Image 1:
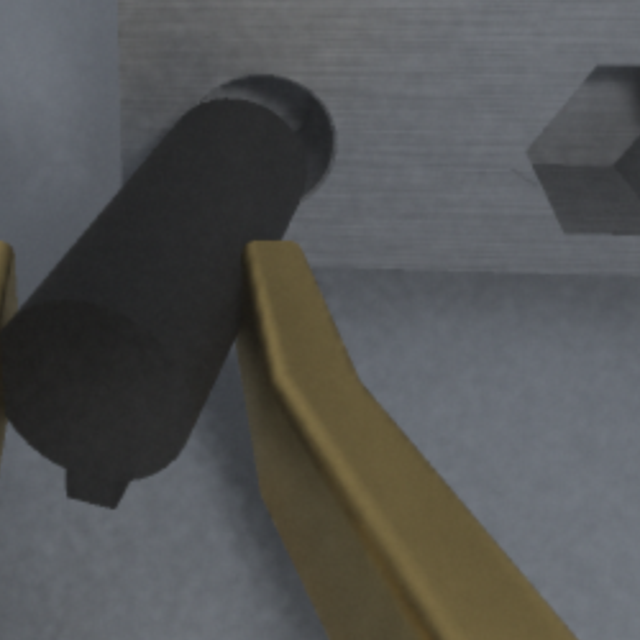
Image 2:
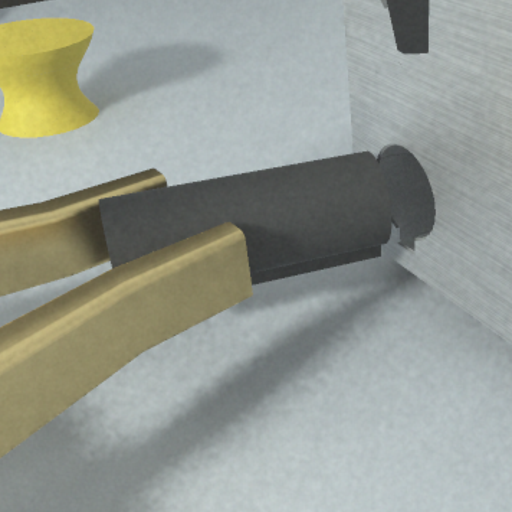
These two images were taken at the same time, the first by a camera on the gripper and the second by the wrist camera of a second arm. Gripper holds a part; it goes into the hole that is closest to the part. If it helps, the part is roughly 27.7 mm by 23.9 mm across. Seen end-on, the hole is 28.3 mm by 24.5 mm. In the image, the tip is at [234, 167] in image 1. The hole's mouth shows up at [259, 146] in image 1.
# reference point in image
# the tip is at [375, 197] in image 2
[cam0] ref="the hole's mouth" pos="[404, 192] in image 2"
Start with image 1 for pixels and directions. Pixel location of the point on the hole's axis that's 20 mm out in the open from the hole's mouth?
[263, 199]
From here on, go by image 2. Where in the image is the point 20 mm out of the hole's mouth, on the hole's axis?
[336, 217]
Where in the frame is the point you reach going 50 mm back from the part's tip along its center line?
[173, 237]
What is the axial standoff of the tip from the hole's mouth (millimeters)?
6.1 mm
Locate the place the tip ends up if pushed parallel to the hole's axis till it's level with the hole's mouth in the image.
[394, 190]
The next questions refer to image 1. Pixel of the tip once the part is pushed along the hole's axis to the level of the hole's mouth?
[234, 152]
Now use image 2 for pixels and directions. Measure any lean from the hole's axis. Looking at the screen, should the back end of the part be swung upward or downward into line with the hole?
downward
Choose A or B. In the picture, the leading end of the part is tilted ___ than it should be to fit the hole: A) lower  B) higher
A
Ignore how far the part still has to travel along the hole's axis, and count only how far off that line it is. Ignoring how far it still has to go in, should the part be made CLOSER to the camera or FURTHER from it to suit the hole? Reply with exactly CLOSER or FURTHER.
CLOSER
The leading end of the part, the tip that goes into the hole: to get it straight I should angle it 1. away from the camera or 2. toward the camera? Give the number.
1
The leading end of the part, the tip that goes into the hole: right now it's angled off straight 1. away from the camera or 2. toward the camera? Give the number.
2
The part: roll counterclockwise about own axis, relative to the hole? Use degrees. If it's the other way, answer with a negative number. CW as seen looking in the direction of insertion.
-1
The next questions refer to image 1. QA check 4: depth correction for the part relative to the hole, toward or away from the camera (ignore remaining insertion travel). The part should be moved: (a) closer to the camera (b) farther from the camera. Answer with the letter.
a
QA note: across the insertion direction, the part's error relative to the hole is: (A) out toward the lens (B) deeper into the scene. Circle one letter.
B
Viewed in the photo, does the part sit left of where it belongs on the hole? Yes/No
Yes
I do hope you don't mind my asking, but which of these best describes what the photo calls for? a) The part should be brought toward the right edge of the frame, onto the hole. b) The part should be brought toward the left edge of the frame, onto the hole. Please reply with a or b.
a
